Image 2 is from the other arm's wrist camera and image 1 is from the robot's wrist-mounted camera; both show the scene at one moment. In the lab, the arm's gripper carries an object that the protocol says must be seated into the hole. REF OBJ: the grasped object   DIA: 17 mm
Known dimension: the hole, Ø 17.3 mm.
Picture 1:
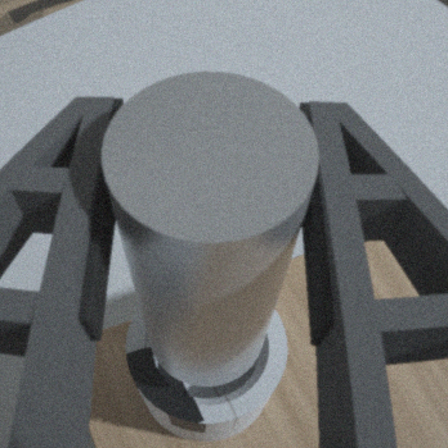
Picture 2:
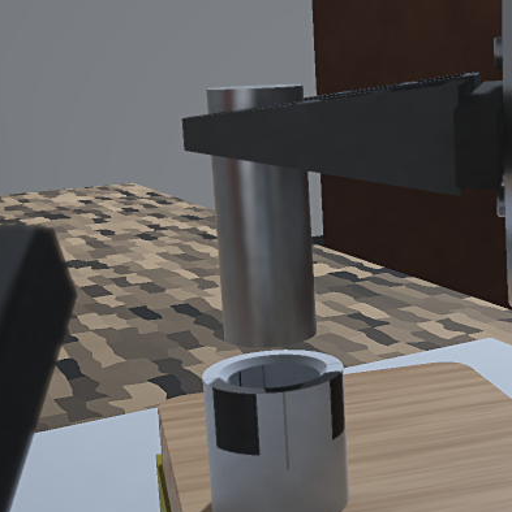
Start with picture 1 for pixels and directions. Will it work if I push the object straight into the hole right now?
Yes. It's lined up and straight, so slide it straight in.
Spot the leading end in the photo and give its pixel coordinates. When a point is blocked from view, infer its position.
(206, 332)
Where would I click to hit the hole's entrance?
(206, 345)
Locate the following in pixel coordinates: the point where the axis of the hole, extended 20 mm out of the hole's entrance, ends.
(207, 302)
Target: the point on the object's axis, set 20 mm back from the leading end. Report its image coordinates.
(207, 279)
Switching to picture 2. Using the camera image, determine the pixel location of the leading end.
(270, 334)
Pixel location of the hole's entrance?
(273, 370)
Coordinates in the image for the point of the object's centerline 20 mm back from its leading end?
(263, 228)
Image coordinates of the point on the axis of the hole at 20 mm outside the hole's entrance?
(267, 265)
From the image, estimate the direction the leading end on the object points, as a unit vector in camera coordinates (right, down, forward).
[0.04, 0.98, 0.18]
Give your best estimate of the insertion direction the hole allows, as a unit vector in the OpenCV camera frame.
[0.03, 0.98, 0.18]
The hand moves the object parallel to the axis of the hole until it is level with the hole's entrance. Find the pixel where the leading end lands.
(273, 370)
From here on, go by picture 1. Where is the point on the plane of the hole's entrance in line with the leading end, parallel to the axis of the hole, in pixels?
(206, 345)
